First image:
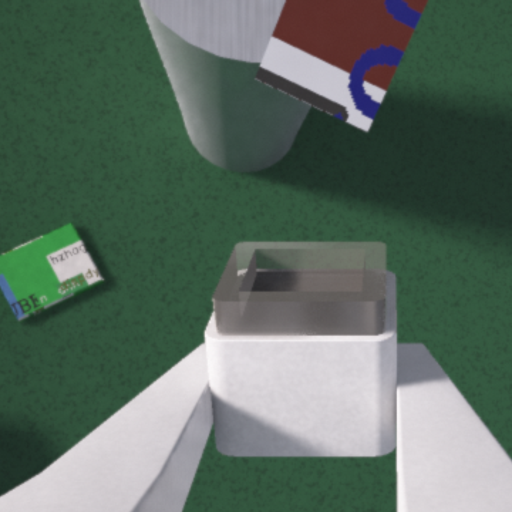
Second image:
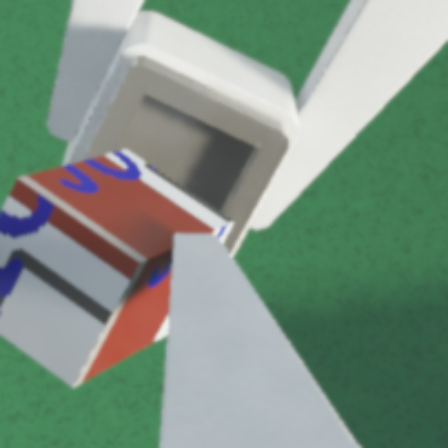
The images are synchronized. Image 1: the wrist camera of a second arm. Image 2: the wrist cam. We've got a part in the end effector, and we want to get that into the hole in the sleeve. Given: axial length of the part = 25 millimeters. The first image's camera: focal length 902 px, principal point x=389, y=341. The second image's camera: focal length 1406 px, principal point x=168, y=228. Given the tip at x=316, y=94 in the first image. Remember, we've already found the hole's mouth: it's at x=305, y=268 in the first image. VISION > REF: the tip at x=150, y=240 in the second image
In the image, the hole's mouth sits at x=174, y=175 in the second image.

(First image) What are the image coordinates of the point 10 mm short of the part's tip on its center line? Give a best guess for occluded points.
x=346, y=23
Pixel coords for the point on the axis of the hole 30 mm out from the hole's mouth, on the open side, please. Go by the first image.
x=296, y=57
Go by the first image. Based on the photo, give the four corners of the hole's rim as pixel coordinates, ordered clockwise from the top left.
x=255, y=248, x=365, y=248, x=361, y=291, x=238, y=291
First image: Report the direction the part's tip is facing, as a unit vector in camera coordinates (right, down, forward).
[-0.43, 0.81, 0.40]
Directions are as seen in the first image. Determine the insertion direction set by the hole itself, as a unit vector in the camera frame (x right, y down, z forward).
[0.00, 0.90, 0.44]
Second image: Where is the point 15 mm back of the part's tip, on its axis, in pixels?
x=91, y=264
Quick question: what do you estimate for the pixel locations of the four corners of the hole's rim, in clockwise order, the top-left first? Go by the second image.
x=144, y=93, x=260, y=148, x=203, y=254, x=90, y=202
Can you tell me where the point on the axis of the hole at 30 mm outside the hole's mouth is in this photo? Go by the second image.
x=168, y=265
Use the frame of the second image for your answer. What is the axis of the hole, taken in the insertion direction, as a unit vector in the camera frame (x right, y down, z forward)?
[0.03, -0.38, 0.93]
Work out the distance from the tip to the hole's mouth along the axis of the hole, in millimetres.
25.2
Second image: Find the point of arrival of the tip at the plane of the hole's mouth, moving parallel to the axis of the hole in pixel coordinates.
x=157, y=167
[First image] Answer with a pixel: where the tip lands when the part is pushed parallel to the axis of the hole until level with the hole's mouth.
x=322, y=269
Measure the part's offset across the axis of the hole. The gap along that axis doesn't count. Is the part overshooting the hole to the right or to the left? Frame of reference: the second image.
left
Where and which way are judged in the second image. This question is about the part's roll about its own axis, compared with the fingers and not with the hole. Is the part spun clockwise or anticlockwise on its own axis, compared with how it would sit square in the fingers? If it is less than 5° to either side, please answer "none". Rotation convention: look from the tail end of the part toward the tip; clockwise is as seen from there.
Clockwise
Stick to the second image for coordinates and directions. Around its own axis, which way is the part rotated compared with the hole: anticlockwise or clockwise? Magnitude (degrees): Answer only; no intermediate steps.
0°
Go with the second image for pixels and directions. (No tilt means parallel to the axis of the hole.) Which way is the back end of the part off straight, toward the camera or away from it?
Toward the camera, by 10°.
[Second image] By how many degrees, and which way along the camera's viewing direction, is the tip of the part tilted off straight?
10° away from the camera
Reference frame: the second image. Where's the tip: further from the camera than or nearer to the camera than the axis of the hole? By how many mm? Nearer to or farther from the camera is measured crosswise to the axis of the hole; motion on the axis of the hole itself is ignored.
0.9 mm nearer
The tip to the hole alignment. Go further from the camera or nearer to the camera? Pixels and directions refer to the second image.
Further
